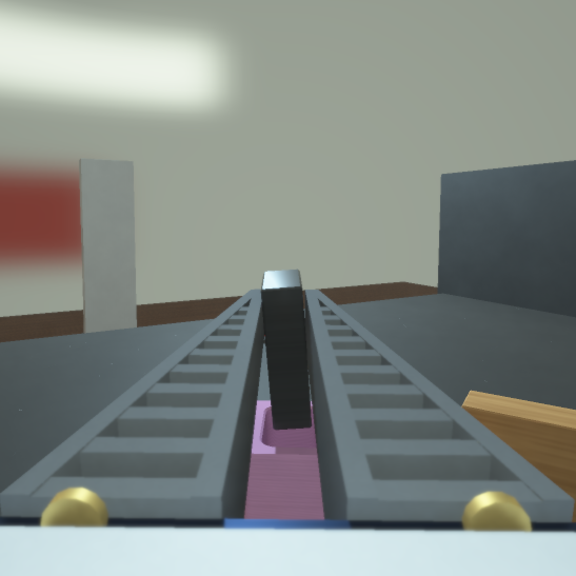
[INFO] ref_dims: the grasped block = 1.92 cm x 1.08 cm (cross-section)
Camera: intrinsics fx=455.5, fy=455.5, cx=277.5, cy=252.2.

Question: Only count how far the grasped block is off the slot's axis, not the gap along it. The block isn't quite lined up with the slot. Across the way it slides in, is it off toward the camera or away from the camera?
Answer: toward
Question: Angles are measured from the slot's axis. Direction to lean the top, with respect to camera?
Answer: Away from the camera.
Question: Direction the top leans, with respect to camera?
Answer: Toward the camera.
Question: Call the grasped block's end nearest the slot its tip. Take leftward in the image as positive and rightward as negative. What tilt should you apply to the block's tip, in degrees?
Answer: 4.4°
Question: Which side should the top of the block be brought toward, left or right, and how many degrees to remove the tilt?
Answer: Right, 4.4°
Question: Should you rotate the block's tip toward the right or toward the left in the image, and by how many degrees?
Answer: Toward the left, 4.4°
